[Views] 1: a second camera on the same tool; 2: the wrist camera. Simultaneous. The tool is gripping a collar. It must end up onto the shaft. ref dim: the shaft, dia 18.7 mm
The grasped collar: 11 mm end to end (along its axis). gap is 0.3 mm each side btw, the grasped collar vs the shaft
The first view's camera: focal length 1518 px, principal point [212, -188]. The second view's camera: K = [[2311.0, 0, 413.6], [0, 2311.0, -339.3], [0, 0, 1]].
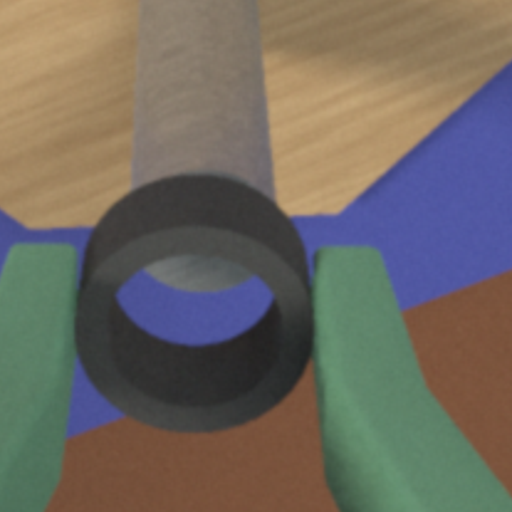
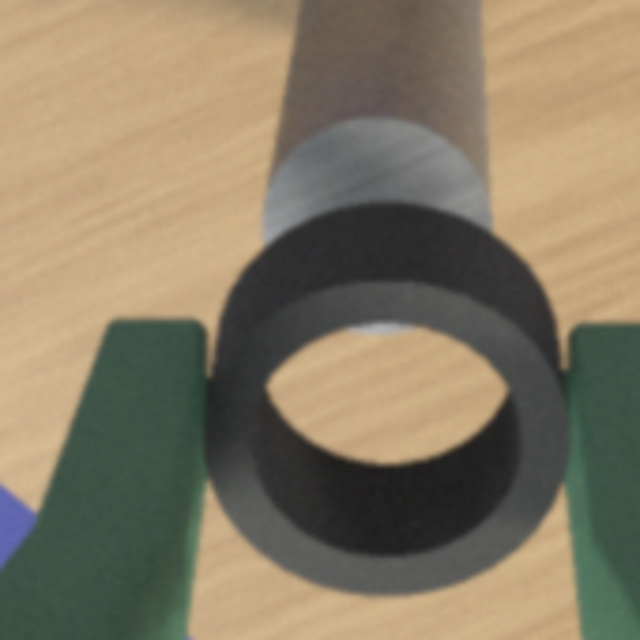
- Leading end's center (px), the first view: [195, 273]
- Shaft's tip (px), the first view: [203, 232]
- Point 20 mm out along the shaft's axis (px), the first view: [206, 346]
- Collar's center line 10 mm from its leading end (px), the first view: [194, 326]
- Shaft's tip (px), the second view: [376, 227]
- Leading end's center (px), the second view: [387, 353]
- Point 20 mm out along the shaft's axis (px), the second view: [368, 346]
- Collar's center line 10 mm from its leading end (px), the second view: [386, 434]
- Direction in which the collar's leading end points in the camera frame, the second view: [0.00, -0.29, 0.96]
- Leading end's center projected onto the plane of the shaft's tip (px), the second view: [391, 276]
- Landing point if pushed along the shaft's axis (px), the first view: [194, 204]
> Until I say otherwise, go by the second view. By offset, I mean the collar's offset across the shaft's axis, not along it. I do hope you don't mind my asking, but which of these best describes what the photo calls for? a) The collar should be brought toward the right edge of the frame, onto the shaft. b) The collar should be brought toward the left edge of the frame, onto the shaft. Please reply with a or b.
b
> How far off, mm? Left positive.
-1 mm
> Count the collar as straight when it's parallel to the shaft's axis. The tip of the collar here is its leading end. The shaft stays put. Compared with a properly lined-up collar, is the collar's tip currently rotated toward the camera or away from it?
The tip is rotated 6° toward the camera.
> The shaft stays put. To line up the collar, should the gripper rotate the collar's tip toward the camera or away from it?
Rotate the tip 6° away from the camera.
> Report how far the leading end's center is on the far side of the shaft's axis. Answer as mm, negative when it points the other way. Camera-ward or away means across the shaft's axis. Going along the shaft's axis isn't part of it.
+4
